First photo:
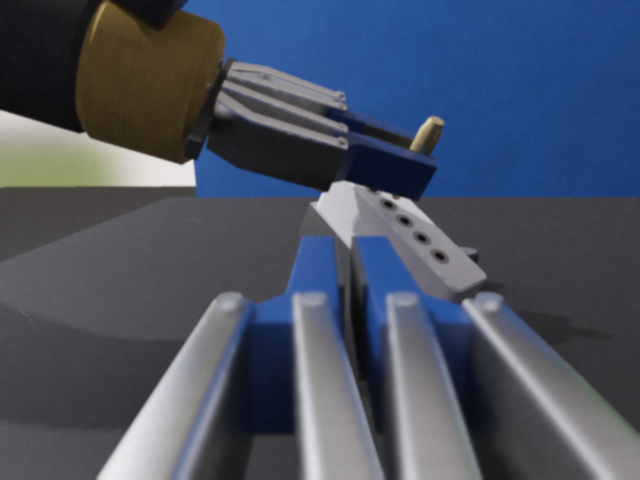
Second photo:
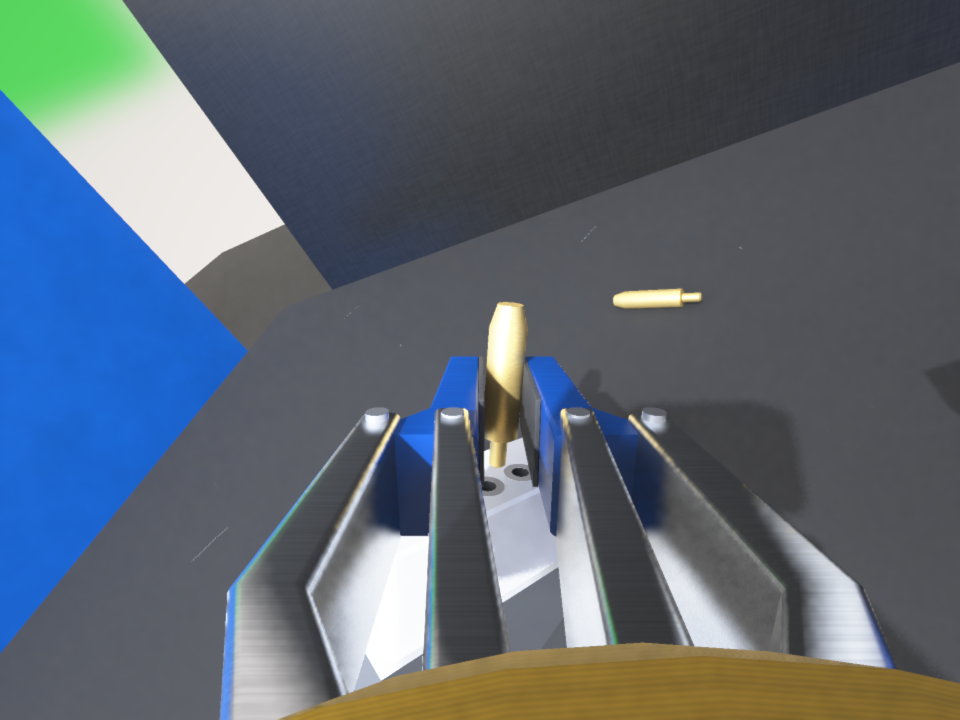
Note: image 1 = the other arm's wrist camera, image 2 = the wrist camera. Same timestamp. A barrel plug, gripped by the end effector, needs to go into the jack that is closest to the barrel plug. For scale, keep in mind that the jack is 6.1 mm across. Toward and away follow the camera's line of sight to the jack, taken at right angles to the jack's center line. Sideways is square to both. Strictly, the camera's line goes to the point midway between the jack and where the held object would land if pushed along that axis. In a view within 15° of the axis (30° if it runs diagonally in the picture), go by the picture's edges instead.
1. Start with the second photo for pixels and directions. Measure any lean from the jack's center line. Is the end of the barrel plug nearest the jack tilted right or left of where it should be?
left
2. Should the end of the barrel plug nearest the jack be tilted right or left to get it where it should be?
right
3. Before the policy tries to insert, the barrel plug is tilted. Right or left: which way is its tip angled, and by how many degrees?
Left, 2 degrees
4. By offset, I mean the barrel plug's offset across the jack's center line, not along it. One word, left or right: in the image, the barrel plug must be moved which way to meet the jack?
left
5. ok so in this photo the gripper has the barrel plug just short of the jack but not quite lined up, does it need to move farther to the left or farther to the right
farther to the left
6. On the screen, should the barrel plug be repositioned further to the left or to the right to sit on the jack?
It should be repositioned further to the left.
